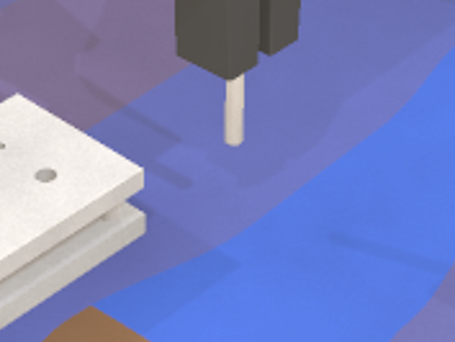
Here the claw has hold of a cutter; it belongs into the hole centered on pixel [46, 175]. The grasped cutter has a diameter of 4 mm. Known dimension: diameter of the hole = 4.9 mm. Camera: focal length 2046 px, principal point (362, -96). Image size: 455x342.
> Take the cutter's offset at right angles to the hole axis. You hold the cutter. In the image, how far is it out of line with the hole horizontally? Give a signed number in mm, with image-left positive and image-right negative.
-41.6 mm

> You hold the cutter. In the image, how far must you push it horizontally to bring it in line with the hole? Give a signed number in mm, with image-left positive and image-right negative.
+41.6 mm

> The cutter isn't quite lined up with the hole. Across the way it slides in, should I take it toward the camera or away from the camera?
toward

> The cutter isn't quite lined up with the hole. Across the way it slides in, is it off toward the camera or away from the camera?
away
